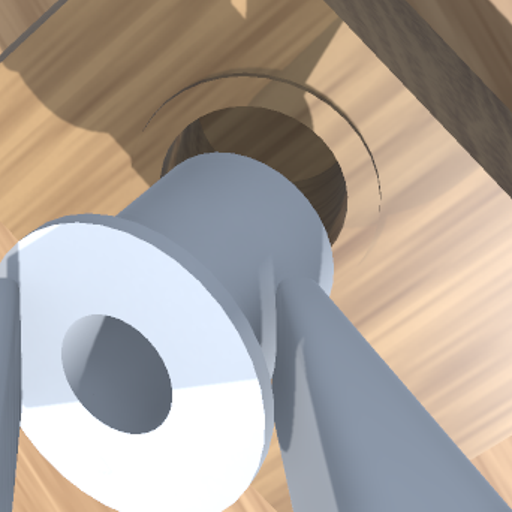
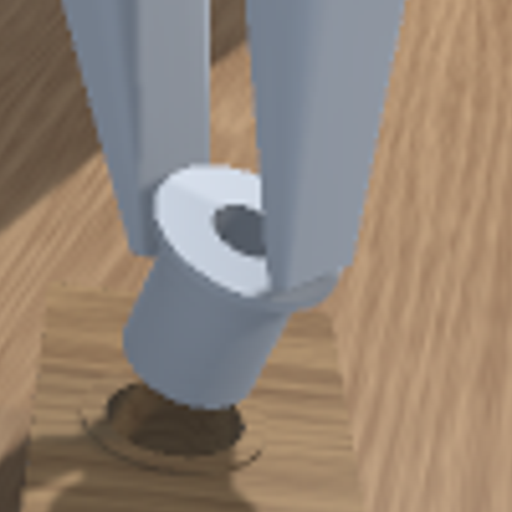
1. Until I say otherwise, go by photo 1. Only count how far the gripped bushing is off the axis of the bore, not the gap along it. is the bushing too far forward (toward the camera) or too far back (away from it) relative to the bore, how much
too far back, 1.0 mm

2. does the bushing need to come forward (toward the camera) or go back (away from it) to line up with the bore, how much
forward, 1.0 mm

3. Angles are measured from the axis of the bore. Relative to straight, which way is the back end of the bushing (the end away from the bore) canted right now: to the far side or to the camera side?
Far side

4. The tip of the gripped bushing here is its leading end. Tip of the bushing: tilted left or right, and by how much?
Right by 16.5°
